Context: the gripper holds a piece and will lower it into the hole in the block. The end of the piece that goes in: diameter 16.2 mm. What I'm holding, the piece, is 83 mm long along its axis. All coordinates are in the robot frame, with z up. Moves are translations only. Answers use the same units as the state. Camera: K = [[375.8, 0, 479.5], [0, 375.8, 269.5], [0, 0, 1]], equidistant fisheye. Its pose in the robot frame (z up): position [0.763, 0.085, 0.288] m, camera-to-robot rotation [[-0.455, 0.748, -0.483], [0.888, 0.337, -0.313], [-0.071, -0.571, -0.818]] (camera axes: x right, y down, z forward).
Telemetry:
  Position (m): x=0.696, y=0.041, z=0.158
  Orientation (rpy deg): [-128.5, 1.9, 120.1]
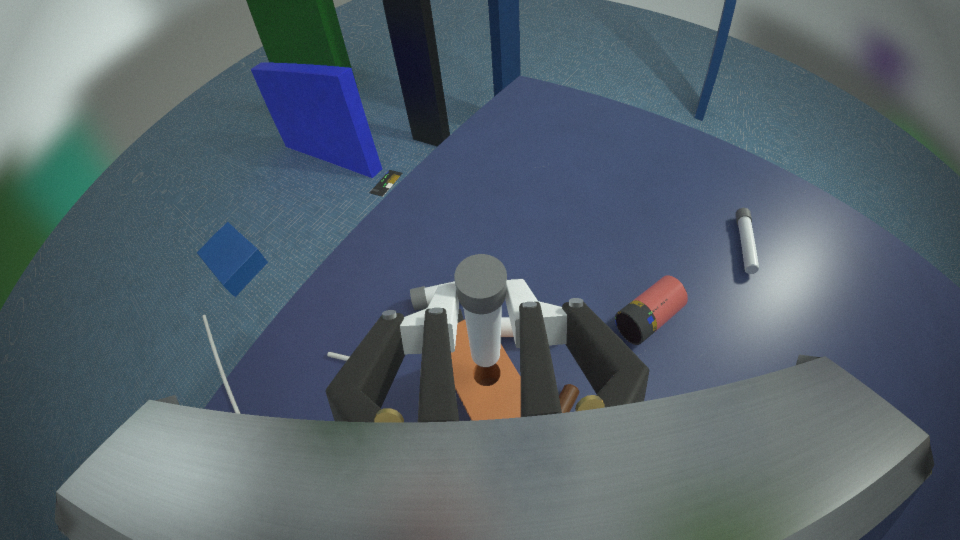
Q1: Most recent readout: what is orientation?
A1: [-128.5, 1.9, 120.1]
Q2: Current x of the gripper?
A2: 0.696 m
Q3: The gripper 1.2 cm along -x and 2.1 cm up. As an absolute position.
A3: x=0.684, y=0.041, z=0.179
